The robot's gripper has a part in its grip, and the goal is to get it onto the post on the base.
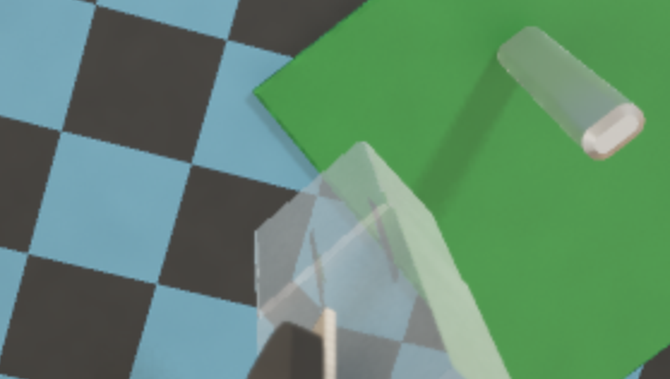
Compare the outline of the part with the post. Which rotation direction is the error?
Counterclockwise

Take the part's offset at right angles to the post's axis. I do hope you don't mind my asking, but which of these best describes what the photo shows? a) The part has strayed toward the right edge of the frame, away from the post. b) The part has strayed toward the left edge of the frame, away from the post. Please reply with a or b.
b

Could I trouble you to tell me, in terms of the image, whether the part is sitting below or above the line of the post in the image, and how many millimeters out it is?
Below, 10.0 mm

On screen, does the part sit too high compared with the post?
No

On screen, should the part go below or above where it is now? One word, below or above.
above
